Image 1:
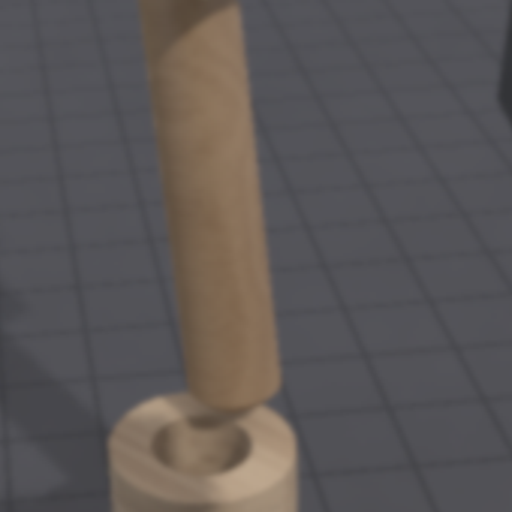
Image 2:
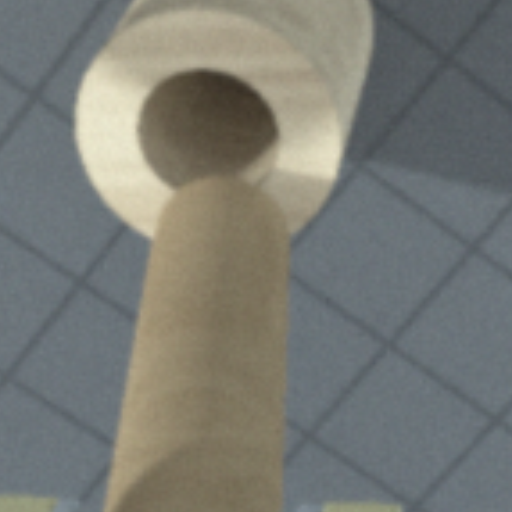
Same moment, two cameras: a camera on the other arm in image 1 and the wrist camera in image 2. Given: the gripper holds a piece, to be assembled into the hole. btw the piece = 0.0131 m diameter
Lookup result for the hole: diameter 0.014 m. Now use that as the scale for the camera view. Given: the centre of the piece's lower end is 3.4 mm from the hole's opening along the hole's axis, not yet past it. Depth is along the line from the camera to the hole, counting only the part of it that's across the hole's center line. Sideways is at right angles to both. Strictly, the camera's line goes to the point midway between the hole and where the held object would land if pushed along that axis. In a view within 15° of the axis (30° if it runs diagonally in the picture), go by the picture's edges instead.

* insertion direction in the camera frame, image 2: [-0.01, -0.48, 0.88]
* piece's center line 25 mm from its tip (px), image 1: (216, 232)
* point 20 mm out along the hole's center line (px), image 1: (197, 319)
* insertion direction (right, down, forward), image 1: [0.07, 0.93, 0.37]
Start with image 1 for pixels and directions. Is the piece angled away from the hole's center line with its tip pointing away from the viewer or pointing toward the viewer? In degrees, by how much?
5° toward
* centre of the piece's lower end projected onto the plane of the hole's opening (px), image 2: (228, 217)
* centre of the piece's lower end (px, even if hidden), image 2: (223, 231)
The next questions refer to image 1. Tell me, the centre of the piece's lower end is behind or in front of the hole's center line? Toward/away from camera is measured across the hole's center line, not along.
behind
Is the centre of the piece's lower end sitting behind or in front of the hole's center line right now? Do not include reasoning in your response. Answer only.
behind
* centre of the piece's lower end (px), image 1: (235, 394)
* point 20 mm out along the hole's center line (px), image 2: (170, 220)
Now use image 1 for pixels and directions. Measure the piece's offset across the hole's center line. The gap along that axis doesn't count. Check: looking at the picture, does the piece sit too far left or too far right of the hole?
Too far right
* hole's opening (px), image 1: (201, 444)
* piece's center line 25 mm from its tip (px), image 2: (211, 350)
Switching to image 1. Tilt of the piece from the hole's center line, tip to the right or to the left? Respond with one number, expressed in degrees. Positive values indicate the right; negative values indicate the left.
5
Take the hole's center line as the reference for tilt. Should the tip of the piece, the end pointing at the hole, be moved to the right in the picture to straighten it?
No
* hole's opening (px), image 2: (208, 136)
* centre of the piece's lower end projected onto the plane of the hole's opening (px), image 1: (236, 414)
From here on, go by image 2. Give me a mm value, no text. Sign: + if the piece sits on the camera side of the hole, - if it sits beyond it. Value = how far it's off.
-7
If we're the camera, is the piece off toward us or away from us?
away from us
